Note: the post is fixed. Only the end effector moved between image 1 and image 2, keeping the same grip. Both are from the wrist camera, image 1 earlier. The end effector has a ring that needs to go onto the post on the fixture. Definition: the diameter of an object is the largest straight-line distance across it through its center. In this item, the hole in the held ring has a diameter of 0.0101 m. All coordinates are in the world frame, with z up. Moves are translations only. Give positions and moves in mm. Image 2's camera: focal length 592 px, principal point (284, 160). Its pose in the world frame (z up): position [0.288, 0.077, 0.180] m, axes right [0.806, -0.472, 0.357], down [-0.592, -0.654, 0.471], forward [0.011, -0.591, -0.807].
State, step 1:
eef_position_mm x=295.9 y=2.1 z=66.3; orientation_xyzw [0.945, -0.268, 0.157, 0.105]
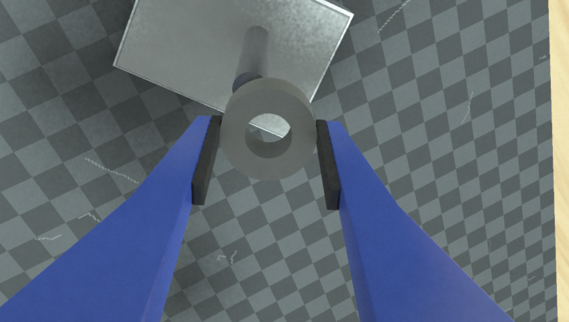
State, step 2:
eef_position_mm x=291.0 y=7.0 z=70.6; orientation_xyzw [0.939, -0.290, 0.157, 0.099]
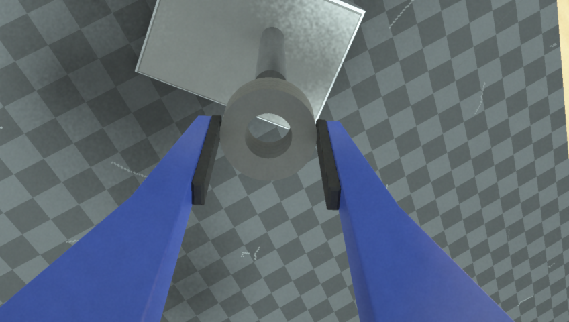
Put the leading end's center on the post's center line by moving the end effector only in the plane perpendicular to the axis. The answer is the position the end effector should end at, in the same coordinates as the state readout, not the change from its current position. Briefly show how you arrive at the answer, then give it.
Now at x=291.0 y=7.0 z=70.6
Move by x=3.5 y=4.8 z=-0.7
x: 291.0 + 3.5 = 294.5
y: 7.0 + 4.8 = 11.8
z: 70.6 - 0.7 = 69.9
Final answer: x=294.5 y=11.8 z=69.9
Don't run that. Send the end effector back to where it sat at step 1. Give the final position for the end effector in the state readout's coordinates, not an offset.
x=295.9 y=2.1 z=66.3
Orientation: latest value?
[0.939, -0.290, 0.157, 0.099]
